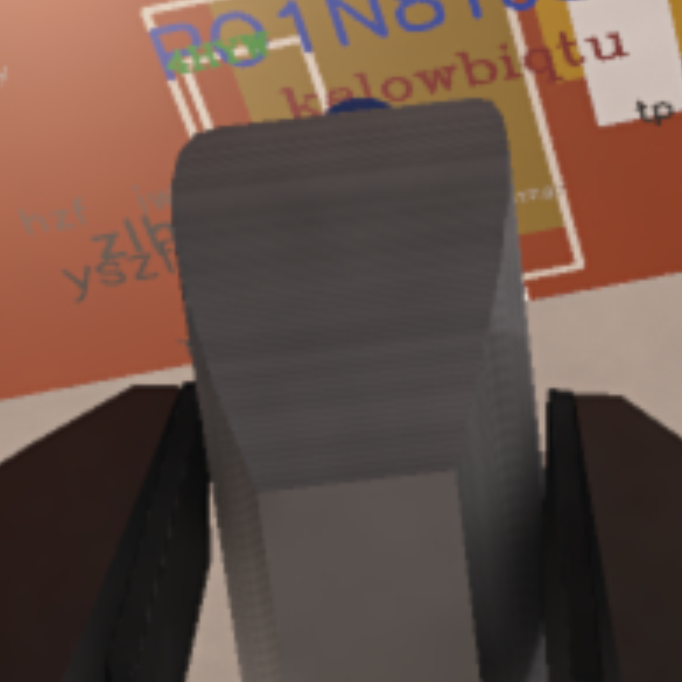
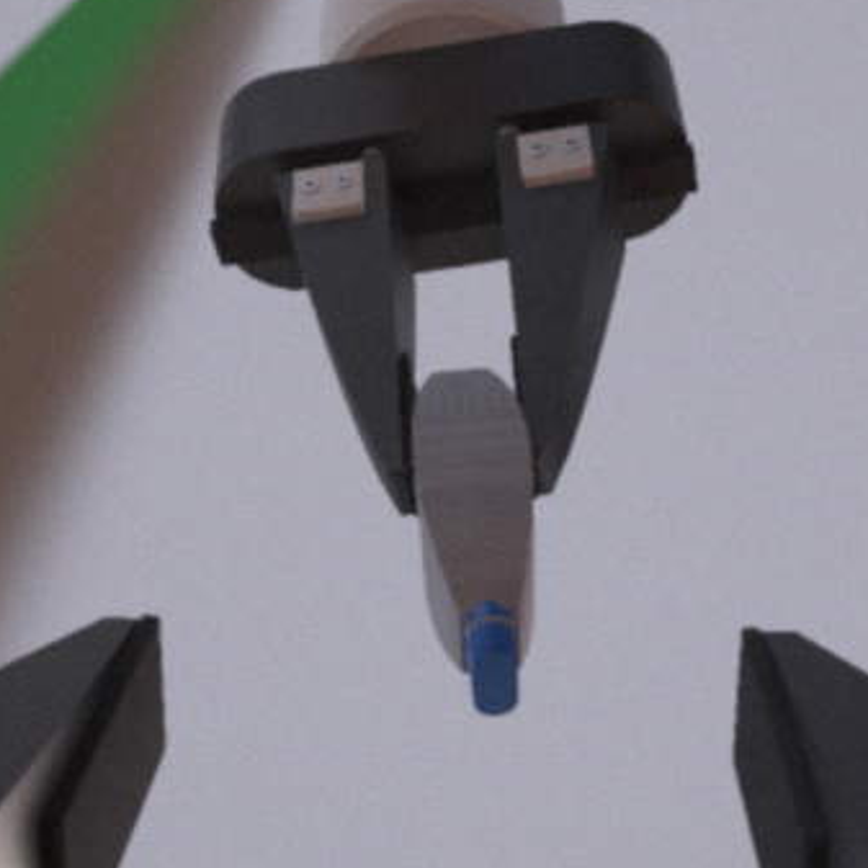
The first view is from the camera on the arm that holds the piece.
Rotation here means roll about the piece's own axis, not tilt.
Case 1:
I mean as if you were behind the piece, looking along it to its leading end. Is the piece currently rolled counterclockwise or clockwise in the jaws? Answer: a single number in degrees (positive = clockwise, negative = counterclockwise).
-7.3

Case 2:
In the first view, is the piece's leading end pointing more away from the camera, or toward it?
away

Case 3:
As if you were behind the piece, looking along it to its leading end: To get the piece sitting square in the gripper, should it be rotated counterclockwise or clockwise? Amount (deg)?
clockwise, 7.3°

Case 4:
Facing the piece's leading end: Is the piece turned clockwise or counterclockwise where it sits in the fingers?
clockwise

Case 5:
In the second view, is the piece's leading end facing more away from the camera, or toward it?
toward

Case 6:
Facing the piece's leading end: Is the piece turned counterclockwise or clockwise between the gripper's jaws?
clockwise
